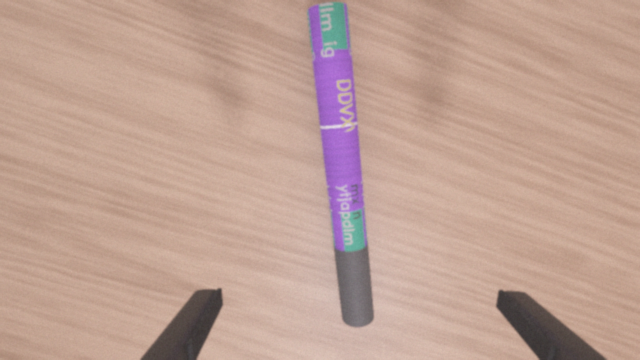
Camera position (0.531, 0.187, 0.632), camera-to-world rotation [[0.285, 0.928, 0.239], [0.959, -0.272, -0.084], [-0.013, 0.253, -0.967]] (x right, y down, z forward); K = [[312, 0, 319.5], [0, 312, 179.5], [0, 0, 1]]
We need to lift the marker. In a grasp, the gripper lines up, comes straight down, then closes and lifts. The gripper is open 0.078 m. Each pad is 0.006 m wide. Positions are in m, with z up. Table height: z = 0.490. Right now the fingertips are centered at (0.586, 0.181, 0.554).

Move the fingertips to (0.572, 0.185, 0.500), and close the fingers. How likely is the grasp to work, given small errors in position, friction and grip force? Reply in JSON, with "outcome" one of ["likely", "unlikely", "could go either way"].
{"outcome": "could go either way"}

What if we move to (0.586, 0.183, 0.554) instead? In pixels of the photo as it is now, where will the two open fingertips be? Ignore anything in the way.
(229, 291) and (504, 293)

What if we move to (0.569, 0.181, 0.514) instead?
(238, 196) and (435, 197)

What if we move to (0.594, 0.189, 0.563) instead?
(251, 333) and (548, 336)
